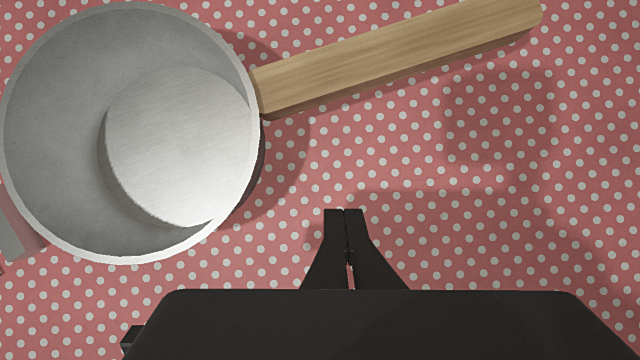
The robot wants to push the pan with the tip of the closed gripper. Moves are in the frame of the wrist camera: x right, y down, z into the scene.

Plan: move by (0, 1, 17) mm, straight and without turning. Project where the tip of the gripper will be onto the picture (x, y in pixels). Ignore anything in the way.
(340, 212)

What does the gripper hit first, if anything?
Nothing

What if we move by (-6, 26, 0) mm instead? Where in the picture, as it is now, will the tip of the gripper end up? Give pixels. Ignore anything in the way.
(329, 267)

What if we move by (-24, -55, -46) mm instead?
(282, 63)

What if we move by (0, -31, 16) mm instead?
(340, 154)

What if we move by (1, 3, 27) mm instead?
(340, 214)

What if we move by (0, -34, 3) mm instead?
(342, 146)

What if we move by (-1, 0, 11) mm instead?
(338, 212)

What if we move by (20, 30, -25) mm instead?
(396, 297)
